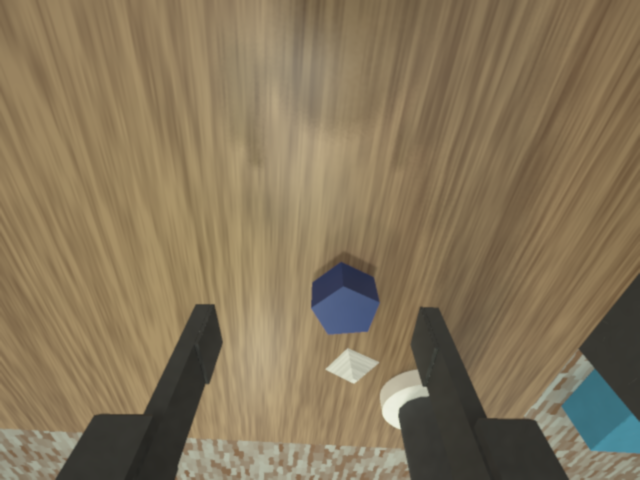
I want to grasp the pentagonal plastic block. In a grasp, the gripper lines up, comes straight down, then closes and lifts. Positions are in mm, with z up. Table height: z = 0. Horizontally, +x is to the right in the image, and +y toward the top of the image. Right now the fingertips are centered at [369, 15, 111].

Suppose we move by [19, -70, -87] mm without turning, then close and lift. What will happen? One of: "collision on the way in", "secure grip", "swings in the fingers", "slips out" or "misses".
secure grip

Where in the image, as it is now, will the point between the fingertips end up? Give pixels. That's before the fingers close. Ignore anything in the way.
[342, 302]

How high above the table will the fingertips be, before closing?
24 mm
